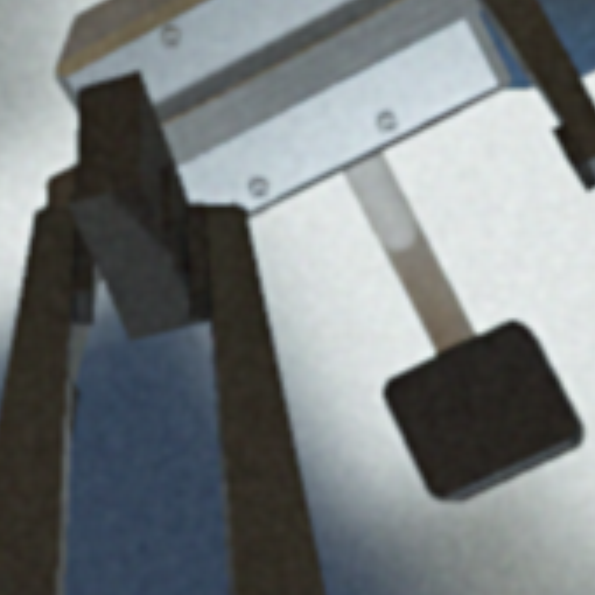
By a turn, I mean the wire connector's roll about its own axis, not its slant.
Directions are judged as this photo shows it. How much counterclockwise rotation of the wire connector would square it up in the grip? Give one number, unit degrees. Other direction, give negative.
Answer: -17.5
